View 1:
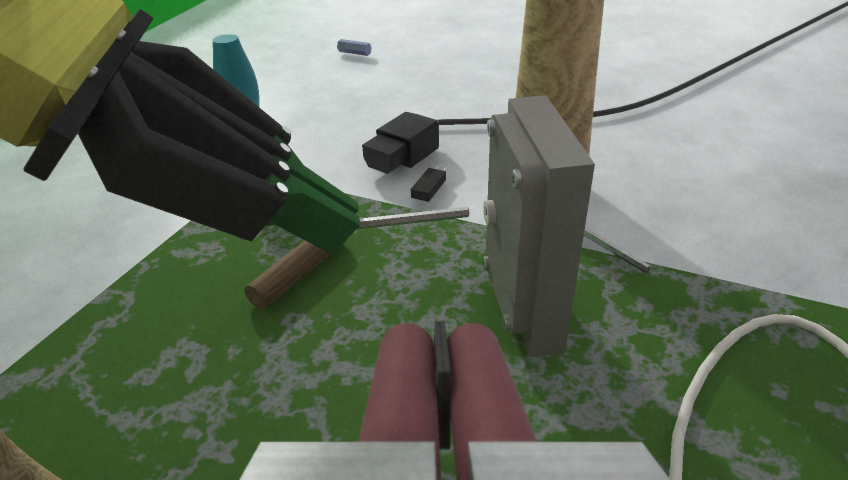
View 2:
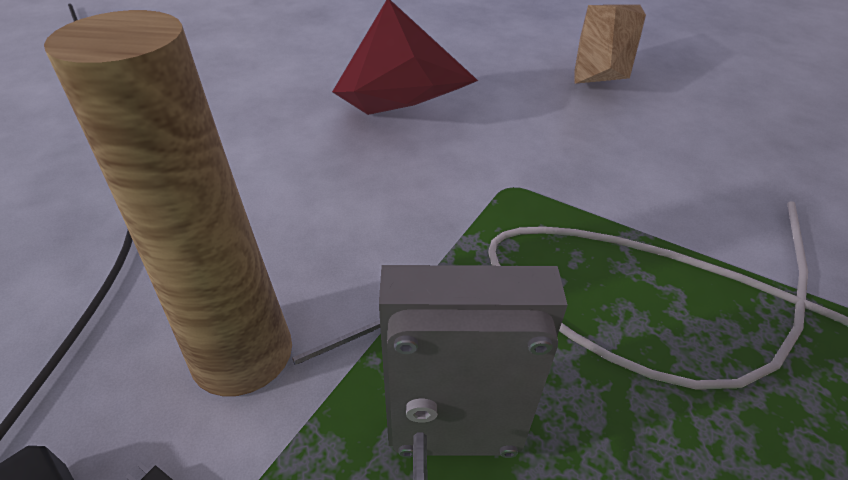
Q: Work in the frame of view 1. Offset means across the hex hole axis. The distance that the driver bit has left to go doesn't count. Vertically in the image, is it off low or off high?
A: High
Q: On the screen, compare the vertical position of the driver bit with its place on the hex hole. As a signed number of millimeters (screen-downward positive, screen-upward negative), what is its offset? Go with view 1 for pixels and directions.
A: -1 mm
